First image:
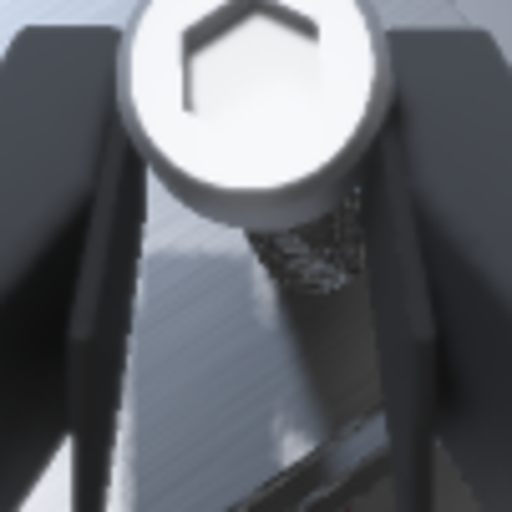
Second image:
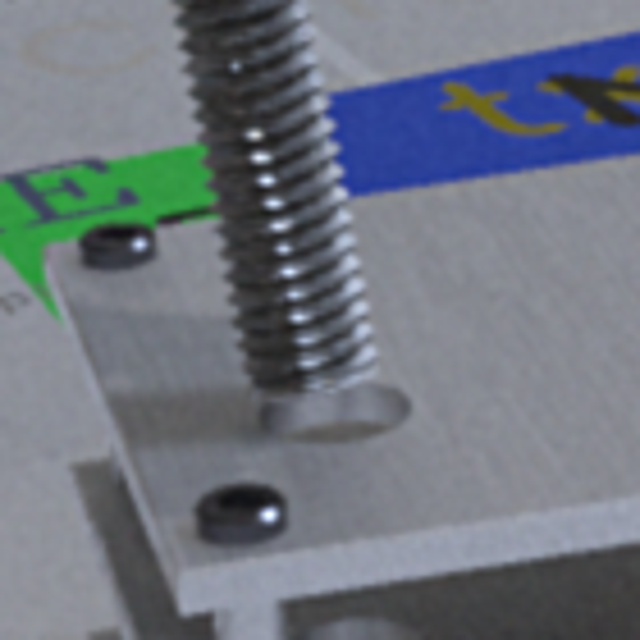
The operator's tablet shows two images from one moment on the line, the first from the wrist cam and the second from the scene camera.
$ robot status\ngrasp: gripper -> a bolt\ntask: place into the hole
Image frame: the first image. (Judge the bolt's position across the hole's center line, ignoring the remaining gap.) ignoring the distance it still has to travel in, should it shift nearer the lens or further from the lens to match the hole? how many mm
further from the lens, 1.7 mm

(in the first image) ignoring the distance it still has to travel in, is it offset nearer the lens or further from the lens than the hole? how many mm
nearer the lens, 1.7 mm

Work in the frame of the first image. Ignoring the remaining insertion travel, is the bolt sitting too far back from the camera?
No.

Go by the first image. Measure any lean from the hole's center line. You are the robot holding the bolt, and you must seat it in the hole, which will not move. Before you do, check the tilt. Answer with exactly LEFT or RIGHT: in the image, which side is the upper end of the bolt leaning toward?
LEFT

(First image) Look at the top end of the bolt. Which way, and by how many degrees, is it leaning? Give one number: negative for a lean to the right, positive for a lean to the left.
+4.2°

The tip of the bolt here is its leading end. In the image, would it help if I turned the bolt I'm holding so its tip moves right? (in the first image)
No

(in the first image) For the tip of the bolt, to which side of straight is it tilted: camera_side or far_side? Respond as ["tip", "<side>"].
["tip", "far_side"]
